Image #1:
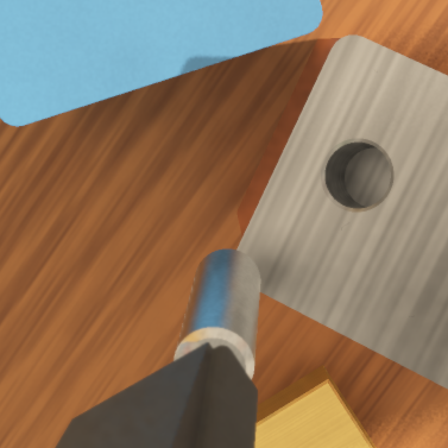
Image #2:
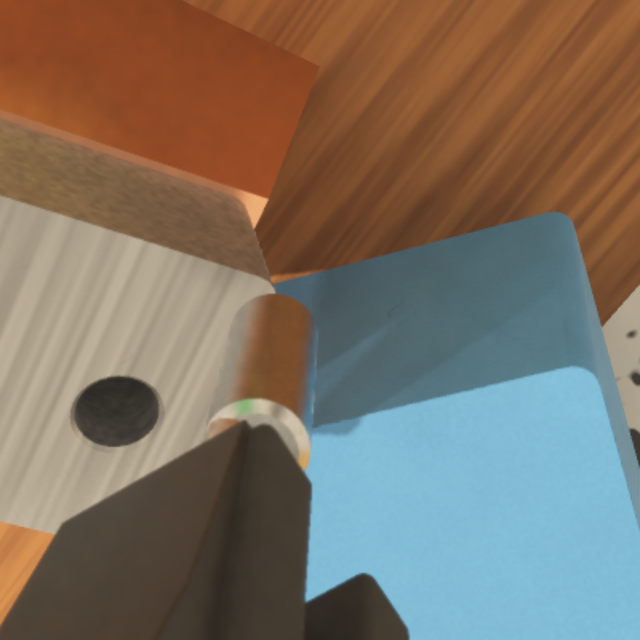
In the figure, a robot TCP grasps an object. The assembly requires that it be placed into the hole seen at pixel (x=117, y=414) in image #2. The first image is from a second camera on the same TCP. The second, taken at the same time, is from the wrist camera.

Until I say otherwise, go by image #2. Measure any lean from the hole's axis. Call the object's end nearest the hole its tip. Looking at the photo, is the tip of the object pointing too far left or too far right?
It's pointing too far right.
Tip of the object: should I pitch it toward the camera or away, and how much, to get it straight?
Toward, 16°
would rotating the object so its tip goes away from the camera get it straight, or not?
no
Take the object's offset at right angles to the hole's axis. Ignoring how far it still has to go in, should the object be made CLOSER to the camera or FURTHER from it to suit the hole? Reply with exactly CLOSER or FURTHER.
FURTHER
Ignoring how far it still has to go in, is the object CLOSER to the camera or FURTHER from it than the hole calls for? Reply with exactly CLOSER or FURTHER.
CLOSER
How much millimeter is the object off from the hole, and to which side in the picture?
19.2 mm to the right
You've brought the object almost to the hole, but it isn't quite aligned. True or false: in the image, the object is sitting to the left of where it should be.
False
